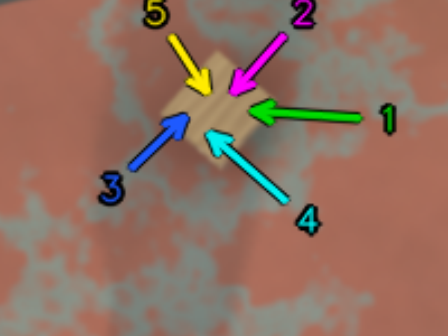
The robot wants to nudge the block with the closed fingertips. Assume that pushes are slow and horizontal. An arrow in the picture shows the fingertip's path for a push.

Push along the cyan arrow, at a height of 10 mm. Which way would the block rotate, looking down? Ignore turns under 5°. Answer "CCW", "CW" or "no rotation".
CW
